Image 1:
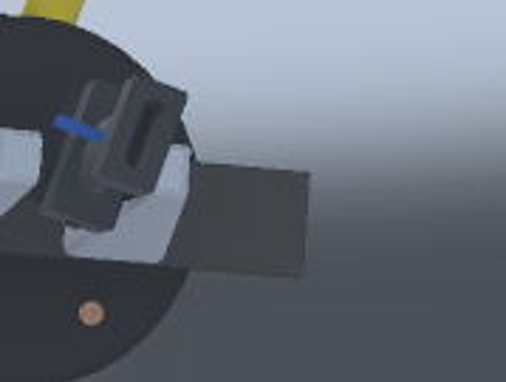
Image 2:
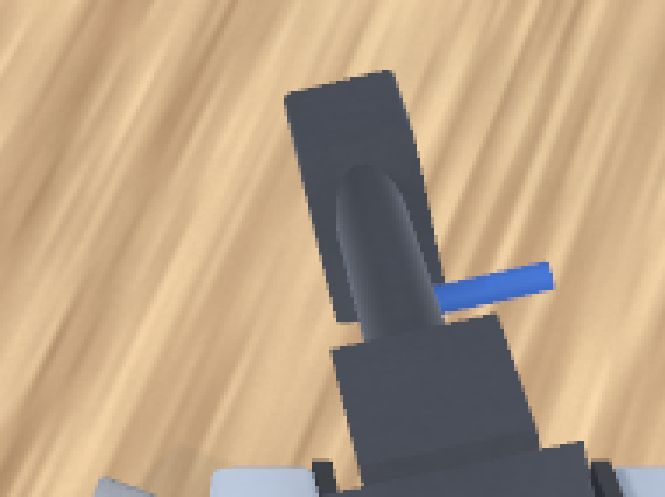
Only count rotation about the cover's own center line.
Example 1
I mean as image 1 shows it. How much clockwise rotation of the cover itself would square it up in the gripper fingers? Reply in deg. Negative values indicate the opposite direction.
-16

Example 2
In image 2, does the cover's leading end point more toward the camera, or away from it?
away

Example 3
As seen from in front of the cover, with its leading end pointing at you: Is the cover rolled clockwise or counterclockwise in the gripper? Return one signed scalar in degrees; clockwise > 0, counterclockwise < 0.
16
